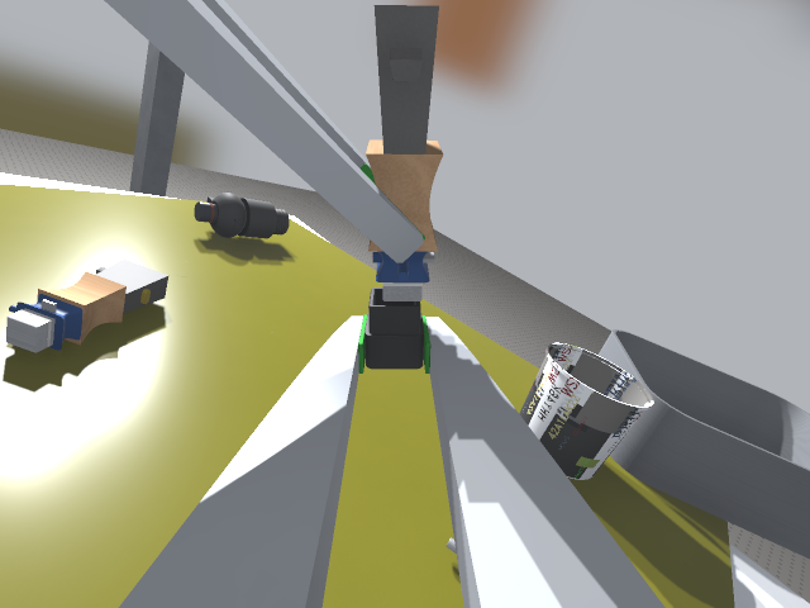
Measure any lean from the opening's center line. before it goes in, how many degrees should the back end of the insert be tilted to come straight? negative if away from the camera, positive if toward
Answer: -6°
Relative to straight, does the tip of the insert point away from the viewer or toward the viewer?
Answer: away
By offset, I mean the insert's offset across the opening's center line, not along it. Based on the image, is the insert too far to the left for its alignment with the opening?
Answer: No
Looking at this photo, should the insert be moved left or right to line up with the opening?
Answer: It should be moved left.
